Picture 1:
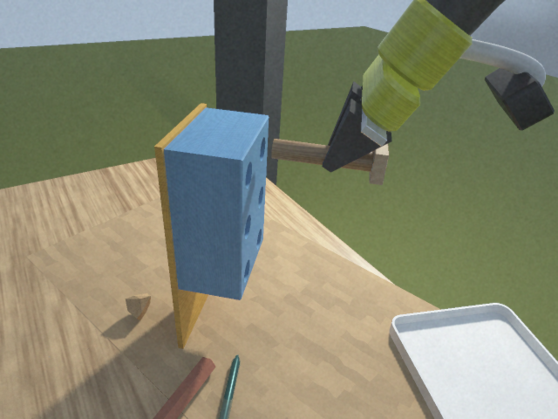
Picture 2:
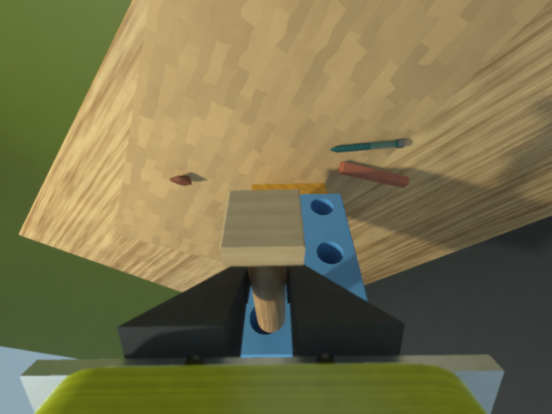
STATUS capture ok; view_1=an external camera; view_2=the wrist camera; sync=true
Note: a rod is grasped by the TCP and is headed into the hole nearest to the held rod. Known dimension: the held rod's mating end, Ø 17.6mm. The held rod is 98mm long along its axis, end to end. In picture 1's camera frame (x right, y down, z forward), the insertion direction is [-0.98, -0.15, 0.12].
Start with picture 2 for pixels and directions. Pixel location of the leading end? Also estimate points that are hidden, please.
[271, 317]
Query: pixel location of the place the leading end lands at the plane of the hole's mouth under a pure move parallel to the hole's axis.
[271, 323]
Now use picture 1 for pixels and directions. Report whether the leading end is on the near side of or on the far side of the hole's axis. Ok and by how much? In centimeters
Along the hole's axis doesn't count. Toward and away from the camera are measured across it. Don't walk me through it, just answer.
0.55 cm to the near side
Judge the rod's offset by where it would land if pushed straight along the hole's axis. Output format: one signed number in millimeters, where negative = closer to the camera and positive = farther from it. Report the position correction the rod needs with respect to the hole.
5.5
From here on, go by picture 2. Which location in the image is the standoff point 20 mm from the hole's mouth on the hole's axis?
[264, 305]
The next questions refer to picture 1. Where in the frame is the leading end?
[273, 148]
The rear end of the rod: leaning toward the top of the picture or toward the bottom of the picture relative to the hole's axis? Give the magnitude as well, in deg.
0°
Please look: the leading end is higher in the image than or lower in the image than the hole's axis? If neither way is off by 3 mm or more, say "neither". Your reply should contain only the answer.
neither
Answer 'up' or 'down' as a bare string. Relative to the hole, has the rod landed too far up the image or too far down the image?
up
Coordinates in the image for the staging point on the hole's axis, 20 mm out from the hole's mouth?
[284, 152]
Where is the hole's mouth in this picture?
[262, 149]
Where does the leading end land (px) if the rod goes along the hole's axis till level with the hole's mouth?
[261, 147]
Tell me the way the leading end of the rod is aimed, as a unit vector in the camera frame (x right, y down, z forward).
[-0.98, -0.15, 0.12]
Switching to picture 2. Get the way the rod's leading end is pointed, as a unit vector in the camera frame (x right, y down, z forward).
[0.02, 0.68, 0.73]
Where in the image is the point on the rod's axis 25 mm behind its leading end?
[270, 301]
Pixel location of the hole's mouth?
[265, 317]
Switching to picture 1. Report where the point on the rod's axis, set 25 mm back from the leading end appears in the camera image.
[301, 152]
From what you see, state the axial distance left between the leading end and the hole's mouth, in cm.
1.06
